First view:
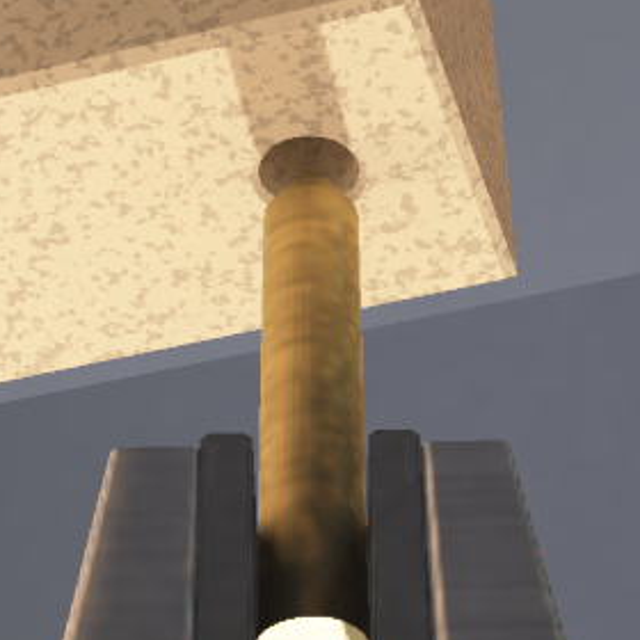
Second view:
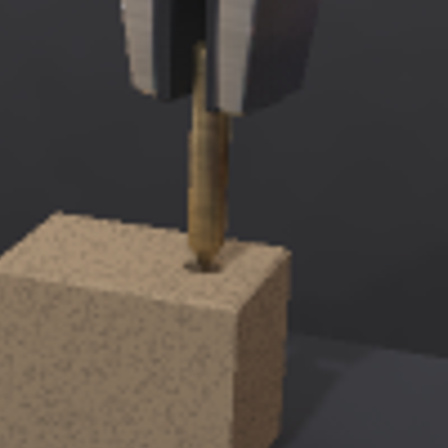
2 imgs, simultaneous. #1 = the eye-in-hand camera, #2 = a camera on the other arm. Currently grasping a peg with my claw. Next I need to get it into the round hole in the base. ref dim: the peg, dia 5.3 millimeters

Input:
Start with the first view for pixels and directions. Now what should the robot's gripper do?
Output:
It's lined up and straight, so slide it straight in.
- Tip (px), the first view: (310,178)
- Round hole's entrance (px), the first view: (308,176)
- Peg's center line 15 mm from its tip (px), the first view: (311,381)
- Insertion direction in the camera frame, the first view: [-0.03, -0.72, 0.69]
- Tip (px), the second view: (204,264)
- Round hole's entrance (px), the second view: (203,265)
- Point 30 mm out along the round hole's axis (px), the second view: (211,57)
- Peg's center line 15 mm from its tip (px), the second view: (209,162)
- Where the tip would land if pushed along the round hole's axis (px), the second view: (204,265)
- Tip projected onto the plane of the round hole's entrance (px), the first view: (310,175)
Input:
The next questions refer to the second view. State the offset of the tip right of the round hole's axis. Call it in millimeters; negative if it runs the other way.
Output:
0.1
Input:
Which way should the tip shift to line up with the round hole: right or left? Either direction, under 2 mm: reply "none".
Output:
none
